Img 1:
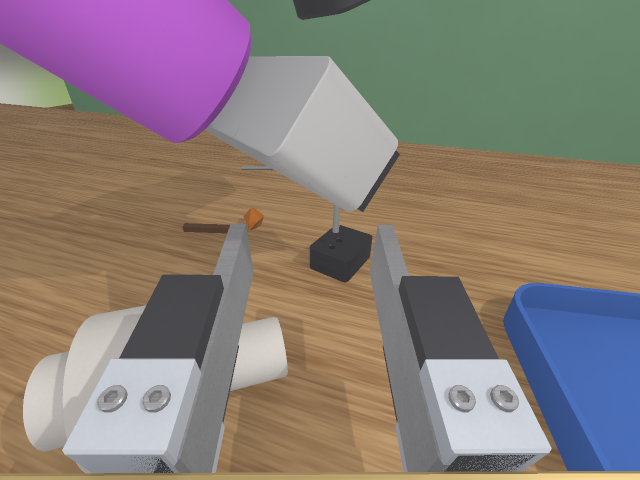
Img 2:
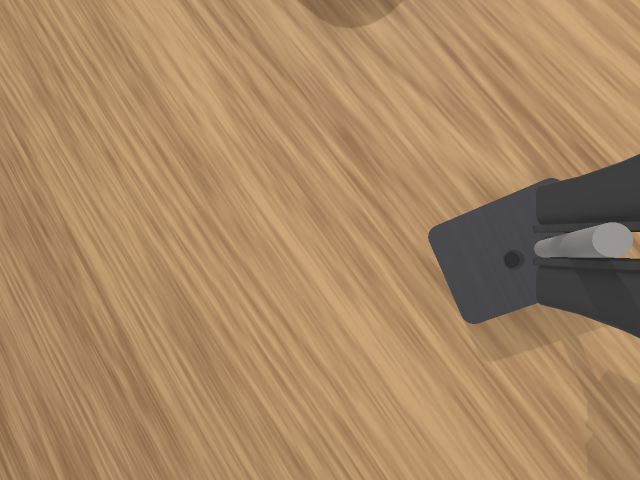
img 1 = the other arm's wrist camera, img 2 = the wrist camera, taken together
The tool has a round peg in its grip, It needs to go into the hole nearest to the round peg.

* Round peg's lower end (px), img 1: (335, 231)
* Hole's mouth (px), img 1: (332, 246)
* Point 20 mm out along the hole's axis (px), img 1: (333, 218)
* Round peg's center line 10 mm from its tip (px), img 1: (336, 216)
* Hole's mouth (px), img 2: (550, 246)
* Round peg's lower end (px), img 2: (543, 248)
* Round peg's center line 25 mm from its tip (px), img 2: (564, 246)
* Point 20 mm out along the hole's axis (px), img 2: (565, 244)
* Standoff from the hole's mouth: 0.0101 m
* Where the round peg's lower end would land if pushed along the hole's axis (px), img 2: (538, 249)
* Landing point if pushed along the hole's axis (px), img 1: (334, 245)

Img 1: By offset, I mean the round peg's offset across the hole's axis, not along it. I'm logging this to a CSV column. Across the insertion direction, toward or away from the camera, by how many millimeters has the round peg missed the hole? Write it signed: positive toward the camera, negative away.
-2.3

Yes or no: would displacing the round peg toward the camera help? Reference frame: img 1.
Yes

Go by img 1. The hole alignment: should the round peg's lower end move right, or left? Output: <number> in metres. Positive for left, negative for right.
+0.0018

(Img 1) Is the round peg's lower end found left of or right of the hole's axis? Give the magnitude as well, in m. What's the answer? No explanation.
Right, 0.0018 m
